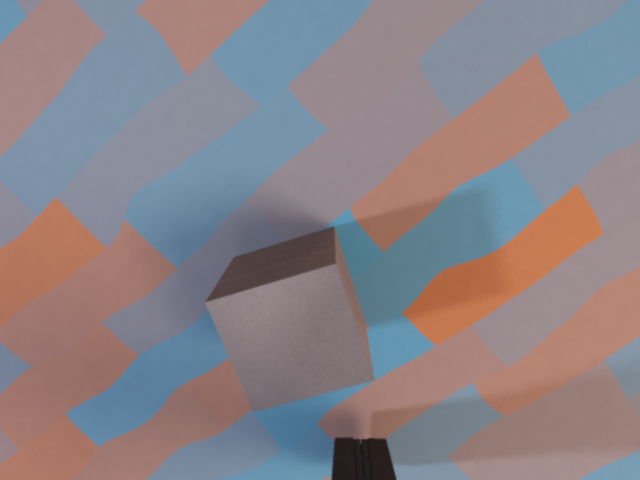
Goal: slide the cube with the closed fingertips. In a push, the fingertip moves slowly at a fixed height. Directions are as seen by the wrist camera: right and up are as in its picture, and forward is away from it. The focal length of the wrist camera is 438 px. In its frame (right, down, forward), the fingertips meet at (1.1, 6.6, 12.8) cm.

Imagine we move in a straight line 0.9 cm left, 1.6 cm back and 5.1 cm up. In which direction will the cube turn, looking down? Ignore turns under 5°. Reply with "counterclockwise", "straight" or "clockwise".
counterclockwise
